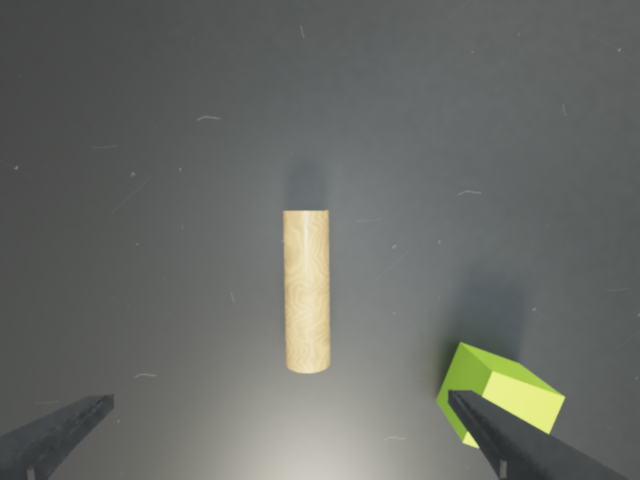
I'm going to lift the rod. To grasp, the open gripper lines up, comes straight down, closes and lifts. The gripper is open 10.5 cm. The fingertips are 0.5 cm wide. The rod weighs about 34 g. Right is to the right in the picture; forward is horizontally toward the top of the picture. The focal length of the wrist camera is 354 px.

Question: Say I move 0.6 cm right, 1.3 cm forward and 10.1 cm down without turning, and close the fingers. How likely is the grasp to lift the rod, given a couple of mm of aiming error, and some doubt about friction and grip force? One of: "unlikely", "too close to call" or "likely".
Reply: too close to call
